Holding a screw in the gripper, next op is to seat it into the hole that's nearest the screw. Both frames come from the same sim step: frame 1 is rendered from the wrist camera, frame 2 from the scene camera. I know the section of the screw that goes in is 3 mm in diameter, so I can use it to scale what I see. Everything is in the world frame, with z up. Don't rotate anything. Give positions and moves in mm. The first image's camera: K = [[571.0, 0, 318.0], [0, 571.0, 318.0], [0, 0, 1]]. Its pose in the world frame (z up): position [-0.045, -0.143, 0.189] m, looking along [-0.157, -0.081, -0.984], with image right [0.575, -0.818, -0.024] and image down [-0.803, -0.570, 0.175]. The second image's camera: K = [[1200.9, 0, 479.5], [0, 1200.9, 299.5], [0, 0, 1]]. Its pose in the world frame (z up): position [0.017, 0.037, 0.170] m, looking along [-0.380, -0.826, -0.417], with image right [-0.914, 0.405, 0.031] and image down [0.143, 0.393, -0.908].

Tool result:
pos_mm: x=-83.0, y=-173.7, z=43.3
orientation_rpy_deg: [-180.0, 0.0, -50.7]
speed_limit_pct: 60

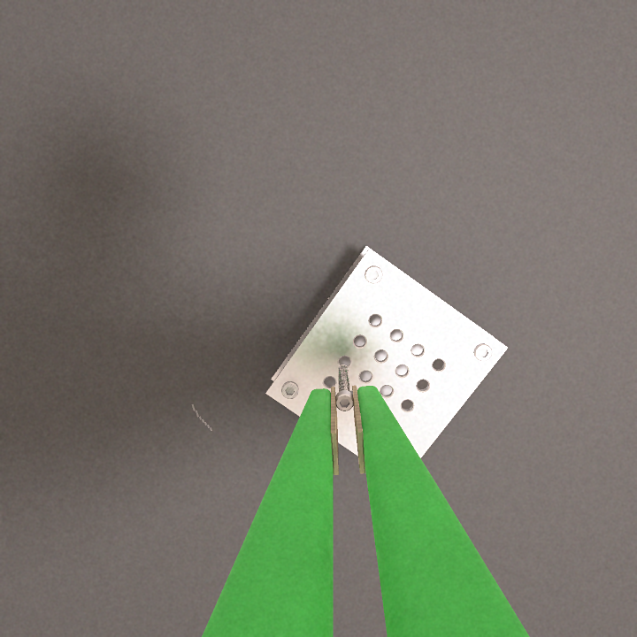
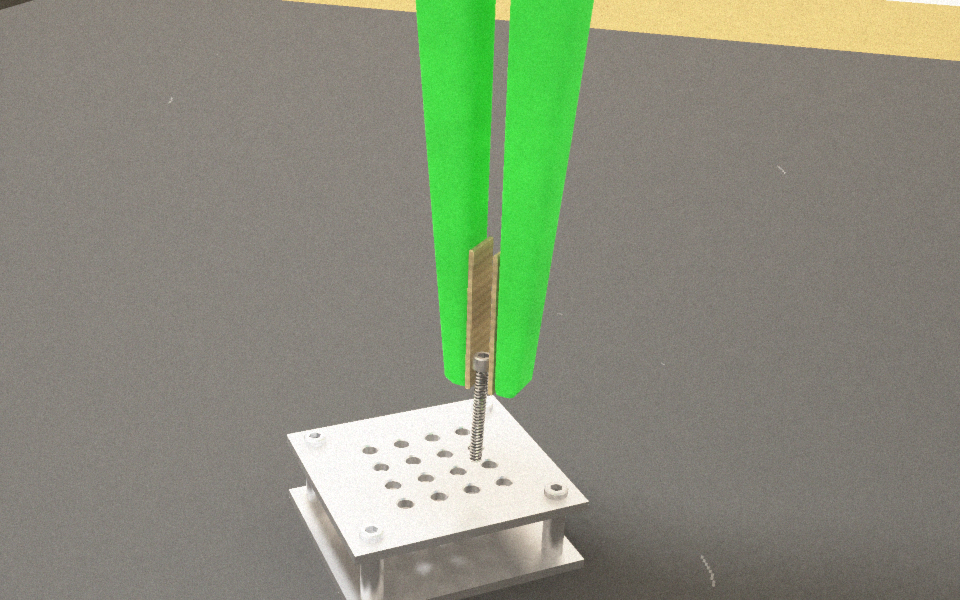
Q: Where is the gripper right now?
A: x=-83.0, y=-173.7, z=43.3
